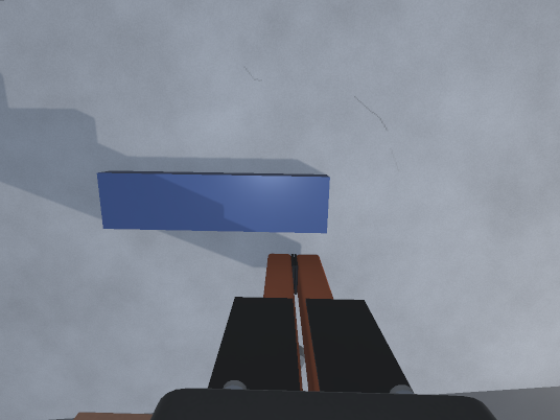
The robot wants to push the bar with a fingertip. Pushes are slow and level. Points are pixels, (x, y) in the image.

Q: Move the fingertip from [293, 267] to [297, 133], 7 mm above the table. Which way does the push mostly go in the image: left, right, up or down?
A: up

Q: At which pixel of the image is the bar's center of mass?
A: [216, 201]

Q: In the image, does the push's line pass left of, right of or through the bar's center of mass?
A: Right of it

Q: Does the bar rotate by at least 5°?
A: Yes
